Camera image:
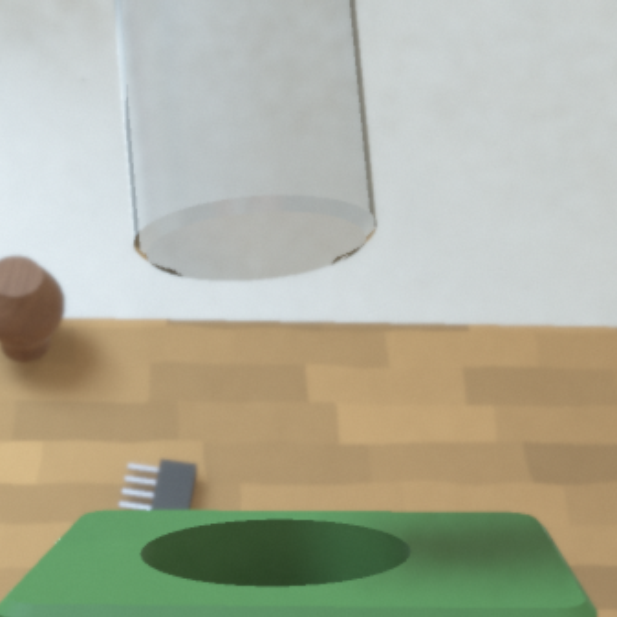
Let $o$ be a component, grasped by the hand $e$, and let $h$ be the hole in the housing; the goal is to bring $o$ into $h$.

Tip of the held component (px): (256, 249)
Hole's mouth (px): (275, 549)
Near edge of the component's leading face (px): (252, 212)
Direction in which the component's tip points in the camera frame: [0.09, 0.99, -0.08]
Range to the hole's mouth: 12.0 cm
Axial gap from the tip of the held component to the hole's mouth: 27 mm
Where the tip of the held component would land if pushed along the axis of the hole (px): (260, 548)
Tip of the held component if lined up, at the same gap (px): (273, 249)
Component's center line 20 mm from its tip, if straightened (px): (253, 8)
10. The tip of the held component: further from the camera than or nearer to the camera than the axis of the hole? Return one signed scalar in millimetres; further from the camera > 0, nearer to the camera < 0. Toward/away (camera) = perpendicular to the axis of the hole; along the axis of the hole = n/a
1
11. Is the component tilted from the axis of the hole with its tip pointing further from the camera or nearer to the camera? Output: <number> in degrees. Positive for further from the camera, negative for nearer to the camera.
-18
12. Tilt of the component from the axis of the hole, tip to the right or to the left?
Right
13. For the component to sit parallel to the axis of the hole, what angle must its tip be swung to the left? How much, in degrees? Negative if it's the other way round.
4
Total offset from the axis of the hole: 2 mm
